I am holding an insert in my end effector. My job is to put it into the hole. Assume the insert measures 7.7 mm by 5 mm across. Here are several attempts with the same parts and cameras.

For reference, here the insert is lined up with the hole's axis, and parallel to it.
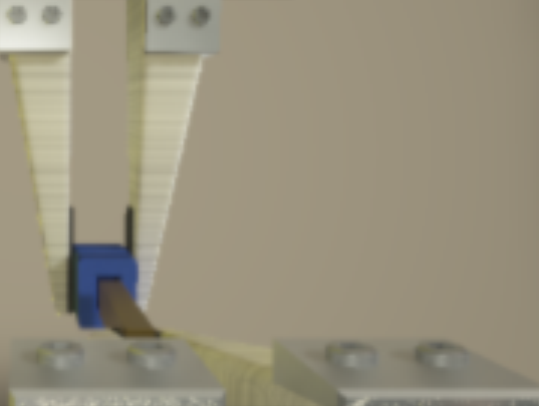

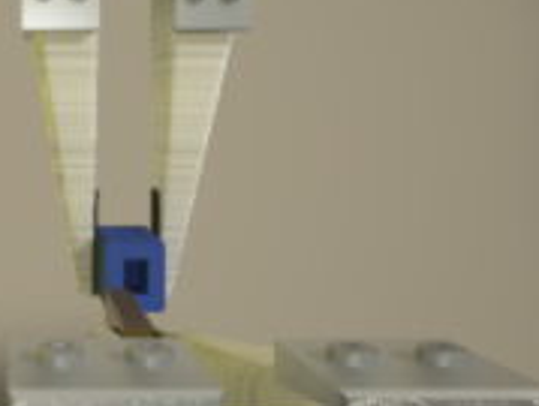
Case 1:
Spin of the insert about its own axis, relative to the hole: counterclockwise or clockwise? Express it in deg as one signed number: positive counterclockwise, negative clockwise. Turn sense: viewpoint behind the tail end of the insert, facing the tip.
0.0
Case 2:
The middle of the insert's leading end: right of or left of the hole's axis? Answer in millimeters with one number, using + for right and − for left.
-5
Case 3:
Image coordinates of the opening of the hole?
x=135, y=277
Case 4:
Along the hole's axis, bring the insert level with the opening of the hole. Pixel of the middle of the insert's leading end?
x=115, y=302
